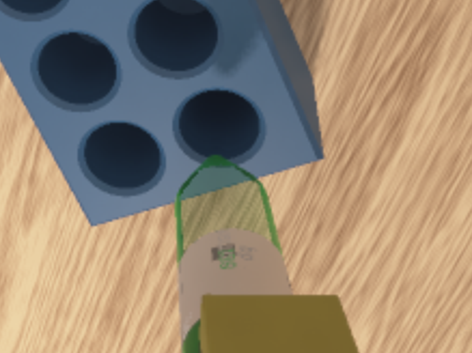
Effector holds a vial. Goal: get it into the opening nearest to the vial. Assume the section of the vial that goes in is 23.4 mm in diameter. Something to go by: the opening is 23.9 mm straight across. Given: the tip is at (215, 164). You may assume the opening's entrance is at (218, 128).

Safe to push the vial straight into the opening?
Not yet. Swing the vial's rear end 6 deg to the left and 5 deg further from the camera, pivoting on its tip. Then guide it straight in.

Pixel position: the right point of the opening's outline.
(259, 132)

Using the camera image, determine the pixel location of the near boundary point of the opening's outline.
(221, 92)

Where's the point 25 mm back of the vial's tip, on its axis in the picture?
(223, 215)

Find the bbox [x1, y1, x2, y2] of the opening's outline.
[178, 92, 260, 162]

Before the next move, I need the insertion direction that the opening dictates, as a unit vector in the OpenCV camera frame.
[0.15, -0.38, 0.91]

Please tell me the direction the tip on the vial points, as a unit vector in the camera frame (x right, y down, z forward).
[0.04, -0.30, 0.95]

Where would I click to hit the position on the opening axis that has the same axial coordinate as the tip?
(216, 164)

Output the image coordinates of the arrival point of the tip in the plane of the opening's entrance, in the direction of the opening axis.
(218, 128)
